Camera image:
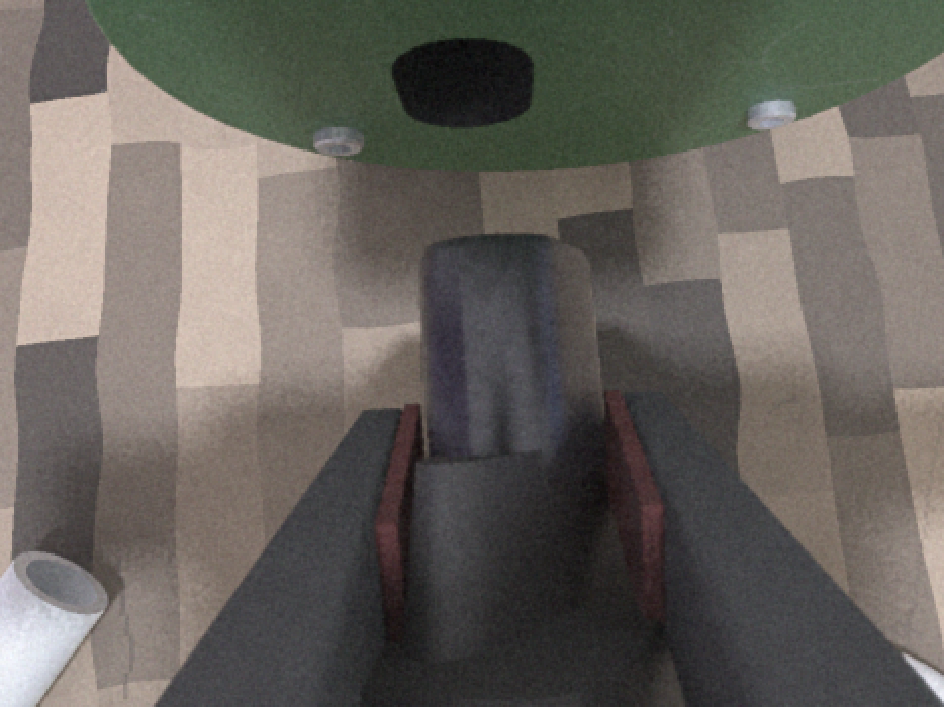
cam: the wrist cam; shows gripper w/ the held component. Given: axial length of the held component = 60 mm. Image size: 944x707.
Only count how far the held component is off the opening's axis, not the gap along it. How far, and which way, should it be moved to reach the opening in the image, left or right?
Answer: 3.4 mm left
